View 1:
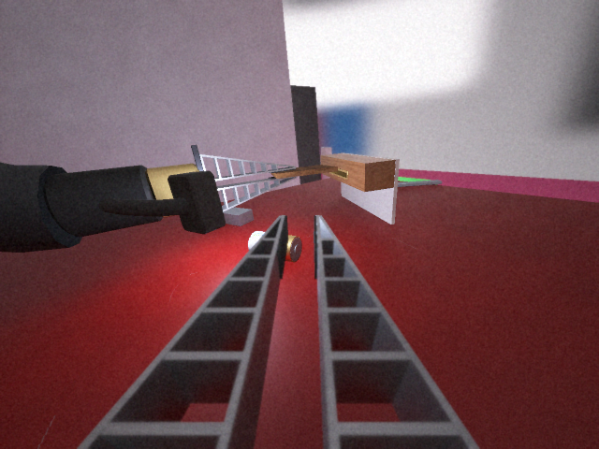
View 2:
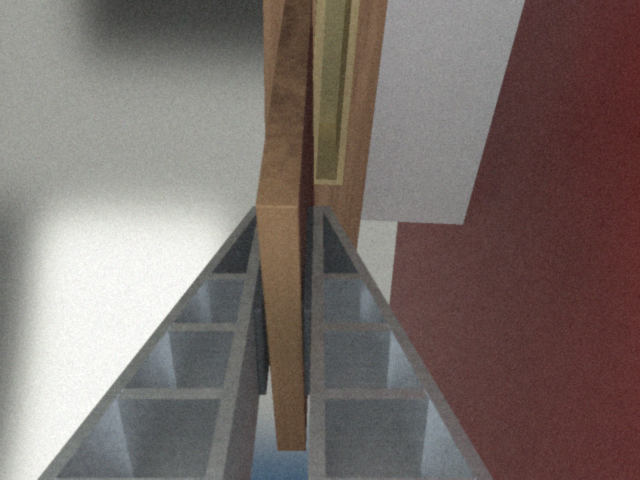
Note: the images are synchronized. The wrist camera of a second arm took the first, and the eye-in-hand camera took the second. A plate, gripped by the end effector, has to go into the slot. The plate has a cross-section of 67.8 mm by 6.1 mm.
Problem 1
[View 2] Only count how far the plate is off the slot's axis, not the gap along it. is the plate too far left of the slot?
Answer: yes
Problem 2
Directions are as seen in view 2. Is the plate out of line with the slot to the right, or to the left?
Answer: left
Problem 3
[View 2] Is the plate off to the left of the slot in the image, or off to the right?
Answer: It's off to the left.
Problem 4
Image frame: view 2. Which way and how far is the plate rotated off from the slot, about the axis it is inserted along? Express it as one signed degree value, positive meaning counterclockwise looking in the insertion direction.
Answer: +3°
